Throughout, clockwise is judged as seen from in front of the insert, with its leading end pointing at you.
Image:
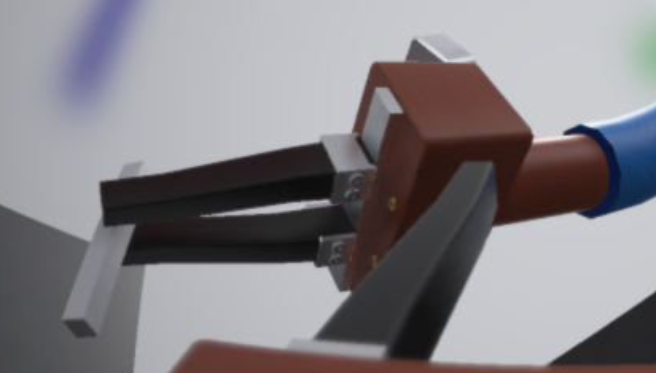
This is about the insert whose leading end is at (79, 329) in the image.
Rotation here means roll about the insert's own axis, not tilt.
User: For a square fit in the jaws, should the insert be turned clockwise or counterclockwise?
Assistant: clockwise

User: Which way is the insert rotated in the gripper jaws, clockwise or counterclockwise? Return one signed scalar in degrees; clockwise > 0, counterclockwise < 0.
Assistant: -26.5
